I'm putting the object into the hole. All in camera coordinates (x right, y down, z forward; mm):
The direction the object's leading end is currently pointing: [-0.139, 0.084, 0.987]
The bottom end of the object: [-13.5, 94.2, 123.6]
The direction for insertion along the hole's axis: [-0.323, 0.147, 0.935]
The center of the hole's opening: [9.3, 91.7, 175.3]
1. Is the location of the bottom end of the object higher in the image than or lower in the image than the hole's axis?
Lower
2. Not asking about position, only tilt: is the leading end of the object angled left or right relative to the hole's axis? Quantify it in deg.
Right, 11°
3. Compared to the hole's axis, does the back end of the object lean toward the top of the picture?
No
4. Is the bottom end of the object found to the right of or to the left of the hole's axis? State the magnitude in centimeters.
Left, 3.80 cm
